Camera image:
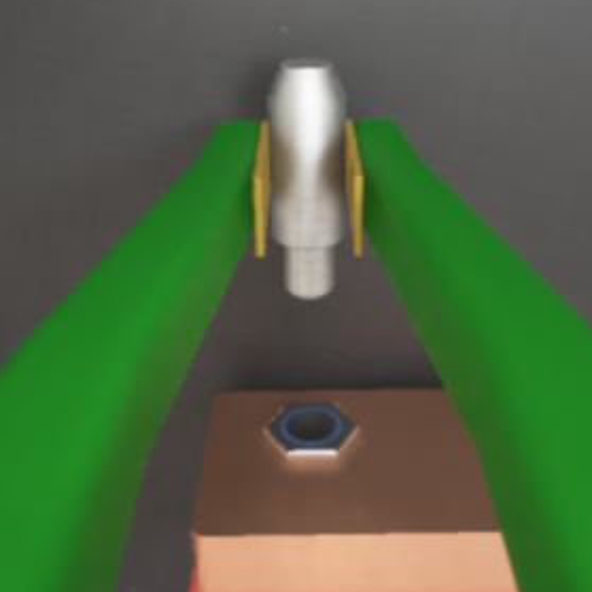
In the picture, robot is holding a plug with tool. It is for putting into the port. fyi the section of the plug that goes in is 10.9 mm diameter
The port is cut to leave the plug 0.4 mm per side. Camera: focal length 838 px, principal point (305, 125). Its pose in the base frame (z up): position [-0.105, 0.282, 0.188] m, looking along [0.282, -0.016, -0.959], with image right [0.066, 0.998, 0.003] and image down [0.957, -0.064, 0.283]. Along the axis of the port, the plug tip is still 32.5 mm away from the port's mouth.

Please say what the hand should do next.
Move the plug 2.9 mm toward the viewer. Then slide it straight in.
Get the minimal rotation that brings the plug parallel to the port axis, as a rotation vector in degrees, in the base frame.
[0, 0, 0]
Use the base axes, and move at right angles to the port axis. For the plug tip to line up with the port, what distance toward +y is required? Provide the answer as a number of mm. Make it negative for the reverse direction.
-0.2
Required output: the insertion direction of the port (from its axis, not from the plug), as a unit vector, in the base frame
[1.00, -0.05, 0.00]
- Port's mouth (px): (311, 425)
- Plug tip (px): (309, 290)
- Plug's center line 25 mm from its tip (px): (308, 184)
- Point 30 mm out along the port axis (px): (309, 307)
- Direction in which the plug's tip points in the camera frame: [0.02, 0.96, 0.28]
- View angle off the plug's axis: 62 deg
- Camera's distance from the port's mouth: 20.3 cm
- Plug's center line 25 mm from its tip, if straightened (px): (308, 184)
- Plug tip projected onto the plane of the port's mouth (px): (311, 417)
